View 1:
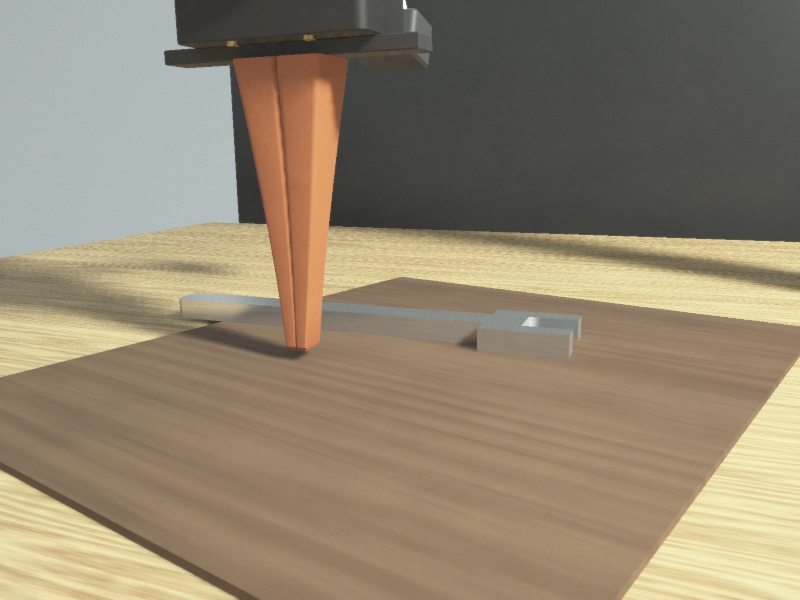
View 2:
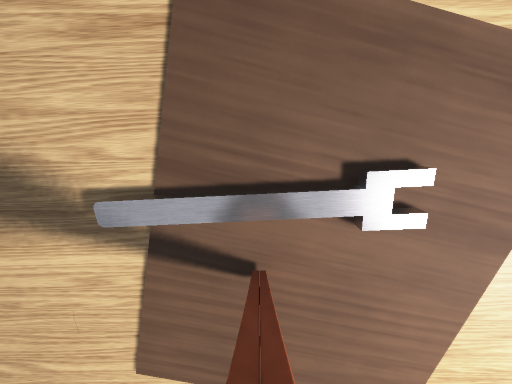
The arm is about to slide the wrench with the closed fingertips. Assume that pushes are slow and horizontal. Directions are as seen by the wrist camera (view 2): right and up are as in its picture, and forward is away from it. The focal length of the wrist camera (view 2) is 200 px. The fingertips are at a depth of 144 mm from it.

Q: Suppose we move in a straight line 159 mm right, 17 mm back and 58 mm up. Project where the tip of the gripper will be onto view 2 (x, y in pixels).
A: (508, 197)

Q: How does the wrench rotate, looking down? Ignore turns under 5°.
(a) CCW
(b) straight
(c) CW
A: b

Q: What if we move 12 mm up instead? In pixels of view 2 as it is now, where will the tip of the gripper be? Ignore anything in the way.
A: (259, 259)

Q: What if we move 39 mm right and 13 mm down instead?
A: (313, 294)
